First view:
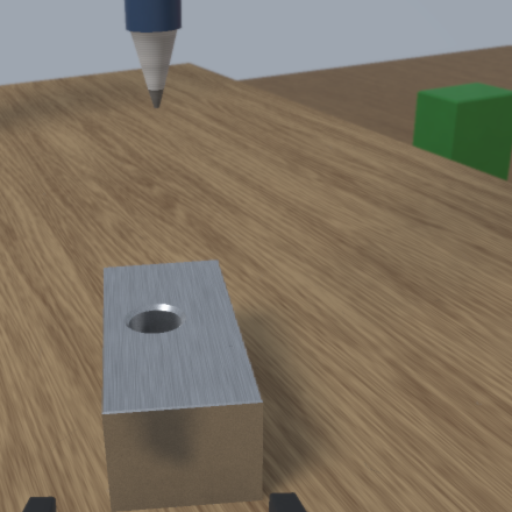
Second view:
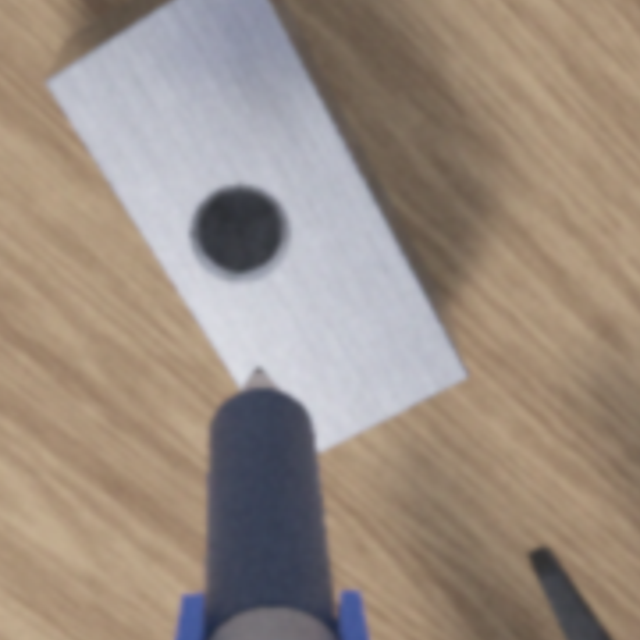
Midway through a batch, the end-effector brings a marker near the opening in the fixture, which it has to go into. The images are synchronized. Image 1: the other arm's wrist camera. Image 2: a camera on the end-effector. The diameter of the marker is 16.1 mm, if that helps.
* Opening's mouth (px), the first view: [155, 318]
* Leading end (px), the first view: [156, 107]
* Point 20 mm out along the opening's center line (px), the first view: [151, 264]
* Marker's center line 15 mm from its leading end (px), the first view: [154, 56]
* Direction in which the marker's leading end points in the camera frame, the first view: [0.04, 0.90, 0.44]
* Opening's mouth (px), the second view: [240, 234]
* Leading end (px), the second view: [258, 371]
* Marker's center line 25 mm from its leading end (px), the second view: [262, 443]
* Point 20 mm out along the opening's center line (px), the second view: [239, 270]
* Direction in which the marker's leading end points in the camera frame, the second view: [0.00, -0.57, 0.83]
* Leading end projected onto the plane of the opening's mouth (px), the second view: [257, 224]
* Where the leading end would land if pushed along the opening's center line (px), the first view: [167, 317]
